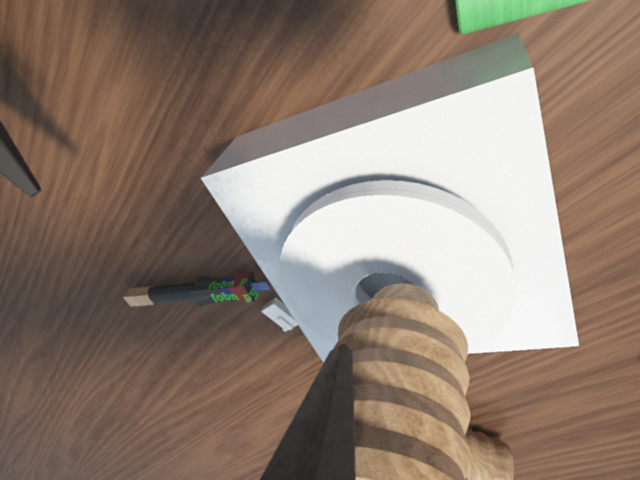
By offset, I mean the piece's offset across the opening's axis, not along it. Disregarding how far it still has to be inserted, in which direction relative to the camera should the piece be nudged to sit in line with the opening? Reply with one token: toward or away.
away

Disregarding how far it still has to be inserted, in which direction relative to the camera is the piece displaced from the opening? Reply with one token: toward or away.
toward

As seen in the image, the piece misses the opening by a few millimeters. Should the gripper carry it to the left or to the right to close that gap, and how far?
To the left, 5.7 mm
